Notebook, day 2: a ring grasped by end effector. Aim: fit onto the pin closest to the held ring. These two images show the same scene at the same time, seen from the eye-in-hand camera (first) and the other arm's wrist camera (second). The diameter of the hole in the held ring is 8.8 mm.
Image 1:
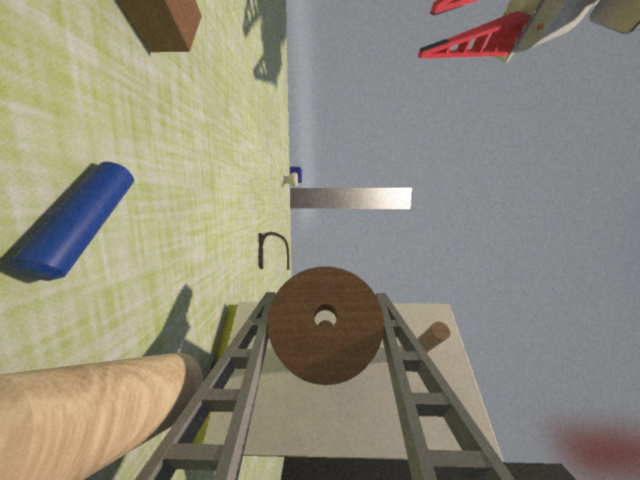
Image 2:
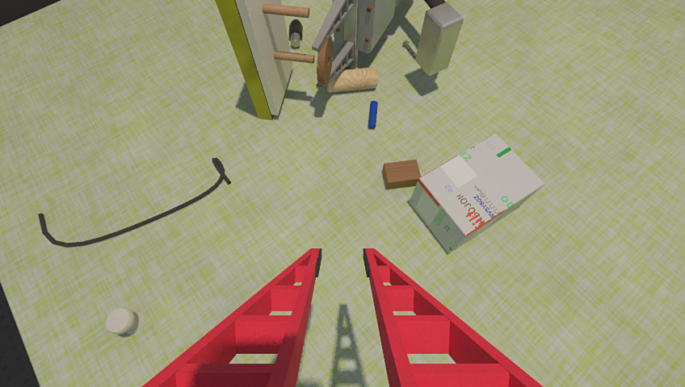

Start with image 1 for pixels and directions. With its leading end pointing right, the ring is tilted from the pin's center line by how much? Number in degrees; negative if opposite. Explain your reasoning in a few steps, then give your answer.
Leading end at [325, 321]
10 mm back along its center line: [325, 311]
If it were straight, that would be at [325, 311]
The difference has a component of 0.1 px left
At about 2.81 px/mm, that's 0.1 / 2.81 = 0.0 mm
Its rear end leans asin(0.0 / 10) = 0° that way
Final answer: 0
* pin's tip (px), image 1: [325, 328]
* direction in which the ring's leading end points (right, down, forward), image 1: [0.02, 0.62, 0.78]
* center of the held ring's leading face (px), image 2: [321, 60]
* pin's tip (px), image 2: [313, 59]
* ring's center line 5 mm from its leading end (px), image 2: [327, 61]
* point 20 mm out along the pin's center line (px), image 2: [335, 61]
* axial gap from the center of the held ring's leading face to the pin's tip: 7.3 mm
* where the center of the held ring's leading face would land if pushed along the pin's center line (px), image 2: [313, 59]
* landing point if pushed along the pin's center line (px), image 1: [325, 327]

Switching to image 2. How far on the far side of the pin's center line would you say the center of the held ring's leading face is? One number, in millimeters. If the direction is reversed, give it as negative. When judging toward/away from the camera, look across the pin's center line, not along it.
-0.3
